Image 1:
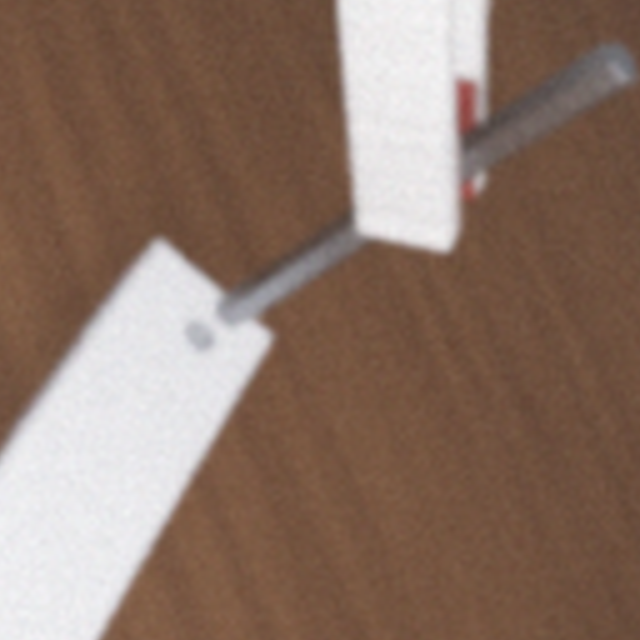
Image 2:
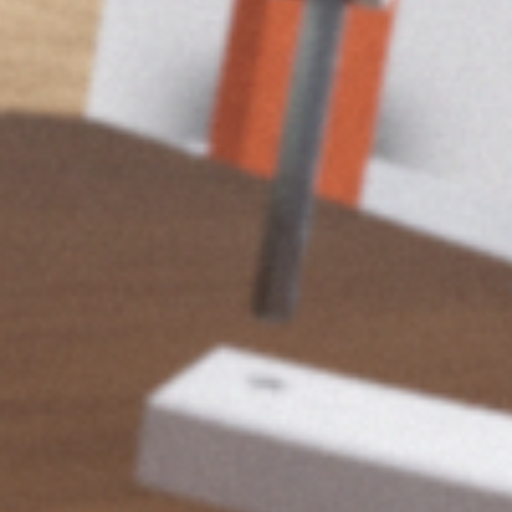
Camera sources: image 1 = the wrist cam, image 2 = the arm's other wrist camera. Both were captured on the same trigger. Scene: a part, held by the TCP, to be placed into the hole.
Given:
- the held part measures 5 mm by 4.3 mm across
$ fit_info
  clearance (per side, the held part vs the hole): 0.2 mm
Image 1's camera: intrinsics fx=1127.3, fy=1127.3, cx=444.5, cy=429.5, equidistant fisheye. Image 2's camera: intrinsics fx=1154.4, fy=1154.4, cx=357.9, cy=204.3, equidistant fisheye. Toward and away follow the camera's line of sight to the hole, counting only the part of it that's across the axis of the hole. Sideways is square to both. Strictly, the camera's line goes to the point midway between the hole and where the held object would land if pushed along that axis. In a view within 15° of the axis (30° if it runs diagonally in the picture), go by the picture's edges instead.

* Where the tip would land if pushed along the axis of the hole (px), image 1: x=202, y=333
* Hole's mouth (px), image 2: x=264, y=382
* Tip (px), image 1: x=228, y=314
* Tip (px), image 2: x=270, y=318
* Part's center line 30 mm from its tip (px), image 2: x=318, y=46
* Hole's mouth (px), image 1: x=200, y=336
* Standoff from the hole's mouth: 7.4 mm
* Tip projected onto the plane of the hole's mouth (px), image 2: x=260, y=381

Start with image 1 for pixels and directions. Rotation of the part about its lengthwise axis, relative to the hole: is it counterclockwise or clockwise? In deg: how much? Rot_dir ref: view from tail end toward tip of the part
Can't tell exactly from this view: somewhere between 23.0 deg clockwise and 10.0 deg counterclockwise. I'd look again from closer, or from another side.

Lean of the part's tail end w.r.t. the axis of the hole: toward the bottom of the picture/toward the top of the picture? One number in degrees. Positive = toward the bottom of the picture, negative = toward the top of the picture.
1.8

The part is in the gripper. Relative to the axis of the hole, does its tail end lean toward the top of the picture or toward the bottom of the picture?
Down
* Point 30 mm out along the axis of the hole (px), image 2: x=311, y=116
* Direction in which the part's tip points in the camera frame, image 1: [-0.67, 0.28, 0.69]

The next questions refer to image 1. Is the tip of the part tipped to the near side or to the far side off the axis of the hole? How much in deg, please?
Near side, 1.2 deg
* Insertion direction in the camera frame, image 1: [-0.64, 0.29, 0.71]
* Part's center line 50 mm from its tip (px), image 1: x=484, y=146
